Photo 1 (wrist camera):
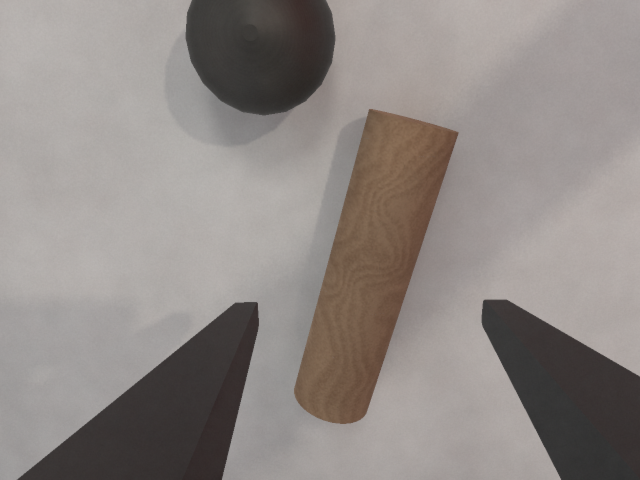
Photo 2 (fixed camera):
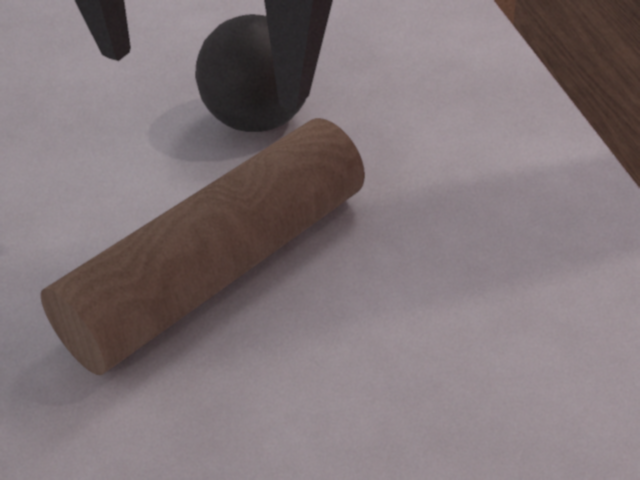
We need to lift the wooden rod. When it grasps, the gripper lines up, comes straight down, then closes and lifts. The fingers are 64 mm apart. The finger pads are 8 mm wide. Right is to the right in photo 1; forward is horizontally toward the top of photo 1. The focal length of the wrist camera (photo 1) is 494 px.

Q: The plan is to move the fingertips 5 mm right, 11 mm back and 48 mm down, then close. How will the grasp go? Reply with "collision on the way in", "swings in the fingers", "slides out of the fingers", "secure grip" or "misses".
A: slides out of the fingers

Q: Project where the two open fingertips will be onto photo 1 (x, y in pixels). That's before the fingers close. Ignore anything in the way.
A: (289, 281) and (455, 279)

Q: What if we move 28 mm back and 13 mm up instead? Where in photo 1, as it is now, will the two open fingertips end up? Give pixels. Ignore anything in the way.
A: (255, 424) and (485, 424)

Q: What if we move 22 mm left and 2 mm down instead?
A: (185, 308) and (404, 306)
